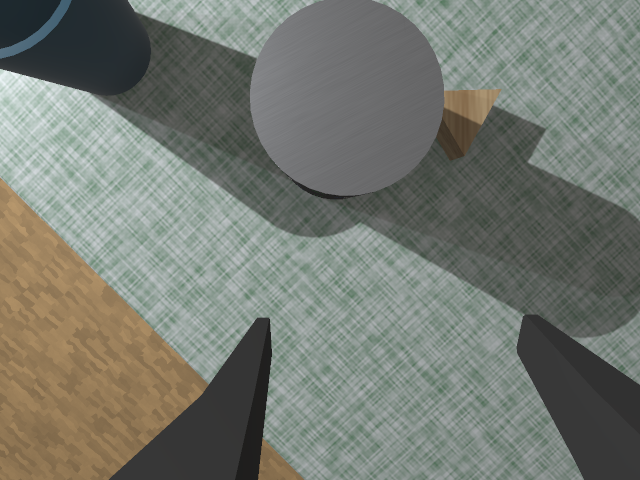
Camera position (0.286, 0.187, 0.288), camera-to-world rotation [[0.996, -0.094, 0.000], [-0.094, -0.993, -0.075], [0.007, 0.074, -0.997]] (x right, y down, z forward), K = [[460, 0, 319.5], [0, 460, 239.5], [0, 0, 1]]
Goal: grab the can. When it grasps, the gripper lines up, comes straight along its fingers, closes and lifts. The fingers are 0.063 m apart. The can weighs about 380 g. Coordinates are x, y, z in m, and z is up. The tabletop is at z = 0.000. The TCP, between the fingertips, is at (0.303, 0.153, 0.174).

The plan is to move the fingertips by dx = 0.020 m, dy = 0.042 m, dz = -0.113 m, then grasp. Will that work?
No.

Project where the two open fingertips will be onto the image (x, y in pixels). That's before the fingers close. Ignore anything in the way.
(326, 183) and (454, 182)

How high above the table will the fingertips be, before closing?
0.061 m
